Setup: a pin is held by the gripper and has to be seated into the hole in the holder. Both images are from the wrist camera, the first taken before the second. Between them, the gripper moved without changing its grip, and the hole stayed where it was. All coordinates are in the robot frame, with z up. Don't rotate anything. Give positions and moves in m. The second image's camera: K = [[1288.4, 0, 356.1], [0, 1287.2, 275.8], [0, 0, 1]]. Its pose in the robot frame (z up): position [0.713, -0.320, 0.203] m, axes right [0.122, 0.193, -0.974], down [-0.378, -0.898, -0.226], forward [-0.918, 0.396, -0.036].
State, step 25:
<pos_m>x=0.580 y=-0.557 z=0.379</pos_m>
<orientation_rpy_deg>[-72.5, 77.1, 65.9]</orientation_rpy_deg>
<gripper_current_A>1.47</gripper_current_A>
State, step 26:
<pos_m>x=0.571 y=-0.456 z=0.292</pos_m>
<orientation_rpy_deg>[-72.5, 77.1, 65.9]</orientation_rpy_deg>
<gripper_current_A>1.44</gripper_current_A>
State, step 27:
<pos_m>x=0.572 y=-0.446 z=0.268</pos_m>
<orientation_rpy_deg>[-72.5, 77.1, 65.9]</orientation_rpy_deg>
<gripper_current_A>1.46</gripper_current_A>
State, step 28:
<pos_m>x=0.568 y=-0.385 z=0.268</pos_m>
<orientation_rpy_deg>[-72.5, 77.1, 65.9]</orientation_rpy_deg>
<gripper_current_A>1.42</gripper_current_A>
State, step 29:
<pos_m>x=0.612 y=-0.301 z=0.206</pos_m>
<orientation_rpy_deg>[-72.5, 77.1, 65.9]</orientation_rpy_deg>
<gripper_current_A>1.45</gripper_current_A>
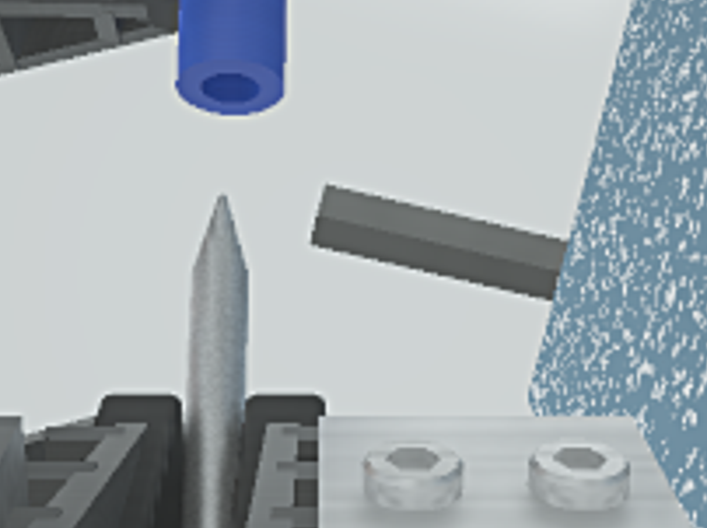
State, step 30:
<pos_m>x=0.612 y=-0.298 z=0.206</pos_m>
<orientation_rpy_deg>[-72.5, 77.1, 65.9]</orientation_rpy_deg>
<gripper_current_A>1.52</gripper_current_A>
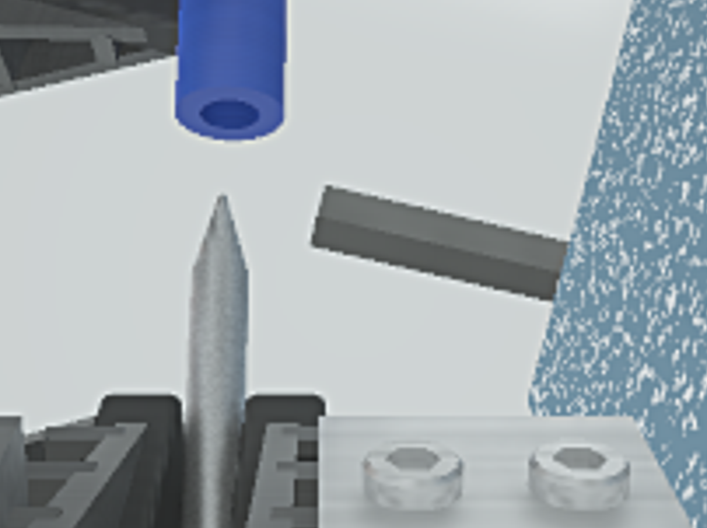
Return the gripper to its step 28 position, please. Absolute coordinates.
x=0.568 y=-0.385 z=0.268

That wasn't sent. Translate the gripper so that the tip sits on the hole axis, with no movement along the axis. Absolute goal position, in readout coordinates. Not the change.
x=0.610 y=-0.298 z=0.206

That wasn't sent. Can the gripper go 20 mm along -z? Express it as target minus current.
x=0.000 y=0.000 z=-0.020
